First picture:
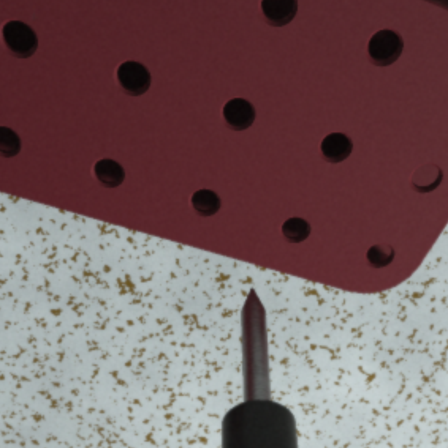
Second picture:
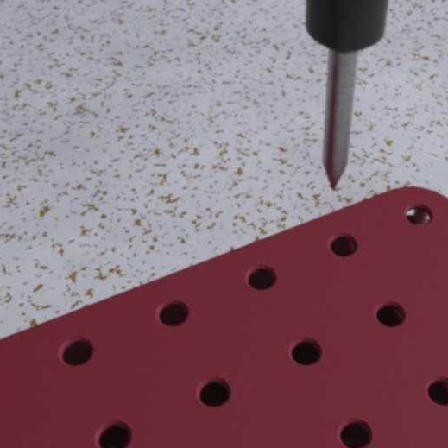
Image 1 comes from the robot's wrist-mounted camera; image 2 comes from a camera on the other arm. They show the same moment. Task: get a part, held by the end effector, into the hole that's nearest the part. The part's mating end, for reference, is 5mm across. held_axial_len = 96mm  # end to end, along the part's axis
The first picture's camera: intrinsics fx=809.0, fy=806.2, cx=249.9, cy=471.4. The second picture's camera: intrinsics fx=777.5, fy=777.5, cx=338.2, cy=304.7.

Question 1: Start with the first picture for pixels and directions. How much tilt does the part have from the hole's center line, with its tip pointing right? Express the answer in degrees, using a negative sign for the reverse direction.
0
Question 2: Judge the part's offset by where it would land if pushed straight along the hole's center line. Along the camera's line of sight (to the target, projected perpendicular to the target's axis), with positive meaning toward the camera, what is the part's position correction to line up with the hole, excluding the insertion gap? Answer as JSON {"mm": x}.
{"mm": 1.2}
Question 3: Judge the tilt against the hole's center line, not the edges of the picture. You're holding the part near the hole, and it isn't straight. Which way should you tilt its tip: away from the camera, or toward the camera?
toward
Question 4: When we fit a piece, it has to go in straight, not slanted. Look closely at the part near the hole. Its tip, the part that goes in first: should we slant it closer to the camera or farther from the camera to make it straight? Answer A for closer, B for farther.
A
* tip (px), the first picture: (252, 289)
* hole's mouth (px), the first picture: (237, 113)
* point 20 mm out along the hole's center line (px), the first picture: (239, 158)
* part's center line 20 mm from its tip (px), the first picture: (255, 356)
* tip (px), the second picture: (333, 188)
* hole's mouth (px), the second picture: (305, 351)
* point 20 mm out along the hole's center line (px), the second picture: (309, 312)
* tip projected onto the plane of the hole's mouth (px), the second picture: (313, 350)
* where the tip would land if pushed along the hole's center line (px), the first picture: (245, 118)
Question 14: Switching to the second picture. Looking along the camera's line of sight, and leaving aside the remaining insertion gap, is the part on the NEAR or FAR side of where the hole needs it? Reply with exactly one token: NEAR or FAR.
FAR
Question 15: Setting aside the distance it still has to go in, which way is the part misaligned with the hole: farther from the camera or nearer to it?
Farther
